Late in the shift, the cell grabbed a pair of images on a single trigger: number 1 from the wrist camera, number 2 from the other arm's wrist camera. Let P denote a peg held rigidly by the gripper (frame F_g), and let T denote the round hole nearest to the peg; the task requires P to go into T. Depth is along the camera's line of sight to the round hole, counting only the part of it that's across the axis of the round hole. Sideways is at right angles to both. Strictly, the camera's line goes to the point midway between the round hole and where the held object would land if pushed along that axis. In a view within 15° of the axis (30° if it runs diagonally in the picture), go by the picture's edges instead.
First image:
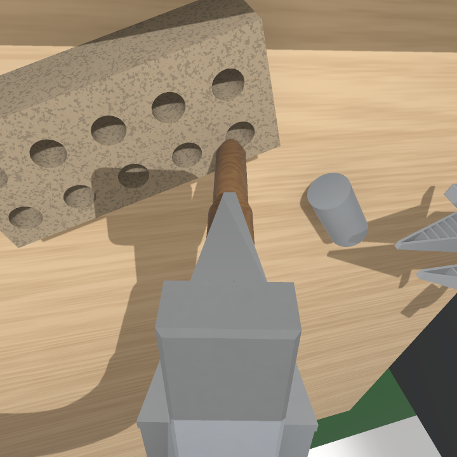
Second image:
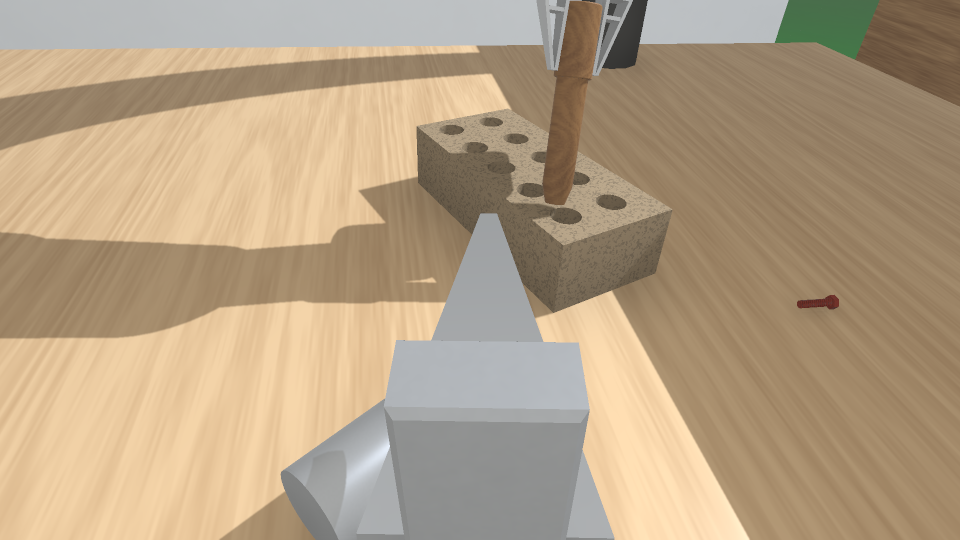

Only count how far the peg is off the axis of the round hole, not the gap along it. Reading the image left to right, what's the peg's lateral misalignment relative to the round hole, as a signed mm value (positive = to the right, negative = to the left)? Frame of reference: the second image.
-6 mm
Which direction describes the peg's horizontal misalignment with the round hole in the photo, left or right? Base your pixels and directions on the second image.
Left
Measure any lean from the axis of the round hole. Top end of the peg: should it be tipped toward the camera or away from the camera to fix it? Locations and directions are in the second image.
toward
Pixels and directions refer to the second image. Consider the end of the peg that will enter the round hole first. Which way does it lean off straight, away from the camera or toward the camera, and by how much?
Toward the camera, 21°
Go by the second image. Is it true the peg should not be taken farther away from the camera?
Yes
